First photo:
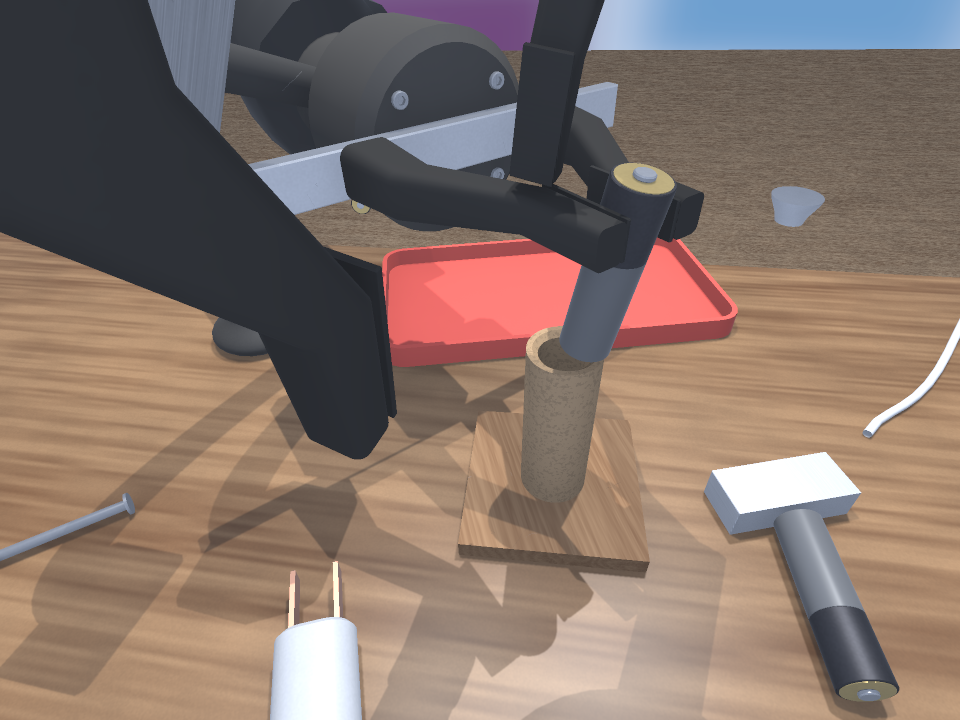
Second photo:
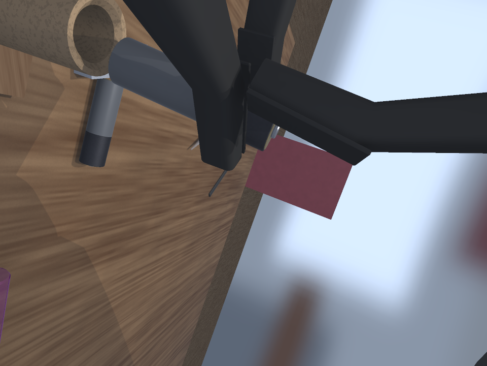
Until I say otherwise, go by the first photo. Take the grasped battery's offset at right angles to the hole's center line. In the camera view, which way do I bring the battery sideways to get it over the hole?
To the left
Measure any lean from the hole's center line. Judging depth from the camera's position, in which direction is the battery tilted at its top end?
Toward the camera's position
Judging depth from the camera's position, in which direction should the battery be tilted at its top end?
Away from the camera's position
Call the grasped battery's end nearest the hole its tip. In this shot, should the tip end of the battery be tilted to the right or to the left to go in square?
It should be tilted to the right.
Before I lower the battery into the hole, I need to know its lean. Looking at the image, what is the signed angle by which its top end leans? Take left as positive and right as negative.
-9°
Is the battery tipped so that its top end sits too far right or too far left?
right
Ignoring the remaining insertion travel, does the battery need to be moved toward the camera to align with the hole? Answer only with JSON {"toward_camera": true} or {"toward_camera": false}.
{"toward_camera": false}
